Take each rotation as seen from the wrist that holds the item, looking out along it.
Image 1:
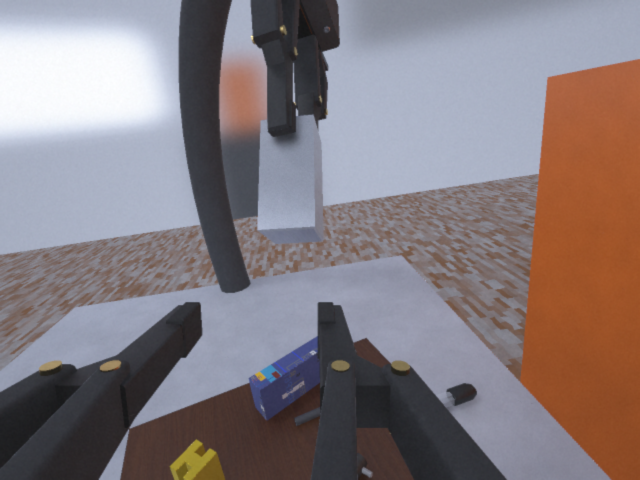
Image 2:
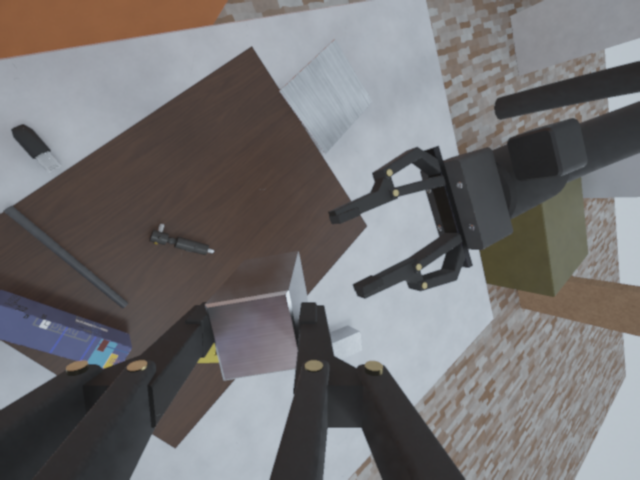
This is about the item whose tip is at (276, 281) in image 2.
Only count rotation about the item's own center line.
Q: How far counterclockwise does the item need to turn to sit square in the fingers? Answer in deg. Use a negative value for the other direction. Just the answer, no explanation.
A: -10
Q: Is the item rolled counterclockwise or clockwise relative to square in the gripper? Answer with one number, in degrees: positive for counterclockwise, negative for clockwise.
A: 10
